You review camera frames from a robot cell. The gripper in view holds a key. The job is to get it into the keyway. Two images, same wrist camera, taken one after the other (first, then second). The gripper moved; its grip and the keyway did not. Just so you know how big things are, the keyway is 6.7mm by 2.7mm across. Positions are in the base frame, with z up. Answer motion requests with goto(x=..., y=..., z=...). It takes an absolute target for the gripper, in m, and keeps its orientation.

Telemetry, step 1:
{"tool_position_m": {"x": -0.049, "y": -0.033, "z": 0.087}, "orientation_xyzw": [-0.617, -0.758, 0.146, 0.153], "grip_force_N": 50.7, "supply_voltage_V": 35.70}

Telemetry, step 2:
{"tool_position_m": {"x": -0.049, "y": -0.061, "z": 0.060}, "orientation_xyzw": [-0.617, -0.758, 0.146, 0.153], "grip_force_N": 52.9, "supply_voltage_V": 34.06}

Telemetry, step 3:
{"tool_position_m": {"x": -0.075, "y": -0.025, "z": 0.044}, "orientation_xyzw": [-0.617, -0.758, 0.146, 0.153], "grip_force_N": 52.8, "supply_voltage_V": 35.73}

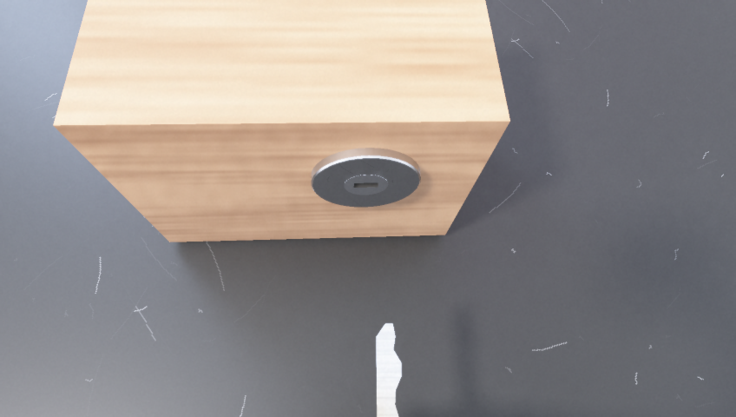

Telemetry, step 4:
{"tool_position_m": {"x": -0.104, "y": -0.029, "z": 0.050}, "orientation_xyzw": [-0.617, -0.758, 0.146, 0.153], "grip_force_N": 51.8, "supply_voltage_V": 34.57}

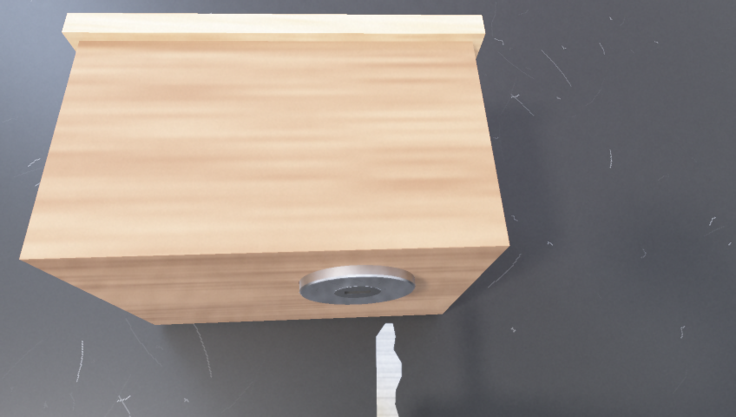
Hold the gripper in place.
goto(x=-0.104, y=-0.029, z=0.050)

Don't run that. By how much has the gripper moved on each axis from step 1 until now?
{"x": -0.055, "y": 0.004, "z": -0.037}
